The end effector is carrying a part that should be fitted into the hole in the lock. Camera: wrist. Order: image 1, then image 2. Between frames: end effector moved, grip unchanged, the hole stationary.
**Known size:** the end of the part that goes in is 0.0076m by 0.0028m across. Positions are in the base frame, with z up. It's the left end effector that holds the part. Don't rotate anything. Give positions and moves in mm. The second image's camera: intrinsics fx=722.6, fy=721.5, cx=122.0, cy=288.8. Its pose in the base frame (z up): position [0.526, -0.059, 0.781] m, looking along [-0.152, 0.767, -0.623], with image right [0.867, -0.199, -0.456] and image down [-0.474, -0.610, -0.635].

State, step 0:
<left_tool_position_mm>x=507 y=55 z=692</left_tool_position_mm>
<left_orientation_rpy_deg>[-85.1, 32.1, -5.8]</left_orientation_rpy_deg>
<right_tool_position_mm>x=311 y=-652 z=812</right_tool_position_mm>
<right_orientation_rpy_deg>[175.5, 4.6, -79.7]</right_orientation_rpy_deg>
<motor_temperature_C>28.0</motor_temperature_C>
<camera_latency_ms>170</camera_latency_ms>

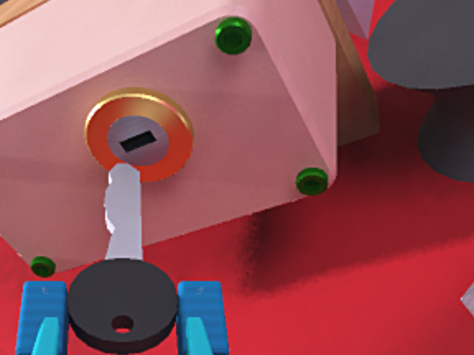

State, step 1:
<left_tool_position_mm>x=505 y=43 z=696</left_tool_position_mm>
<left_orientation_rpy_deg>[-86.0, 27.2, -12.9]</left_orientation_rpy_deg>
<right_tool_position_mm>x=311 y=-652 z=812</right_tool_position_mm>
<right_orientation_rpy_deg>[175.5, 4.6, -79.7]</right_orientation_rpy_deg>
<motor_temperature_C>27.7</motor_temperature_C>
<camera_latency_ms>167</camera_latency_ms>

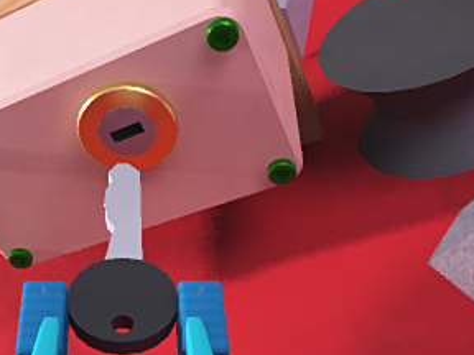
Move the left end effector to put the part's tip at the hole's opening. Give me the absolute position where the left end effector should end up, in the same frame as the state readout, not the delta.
x=509 y=56 z=696
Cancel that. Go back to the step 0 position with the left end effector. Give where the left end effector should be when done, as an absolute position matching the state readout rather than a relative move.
x=507 y=55 z=692
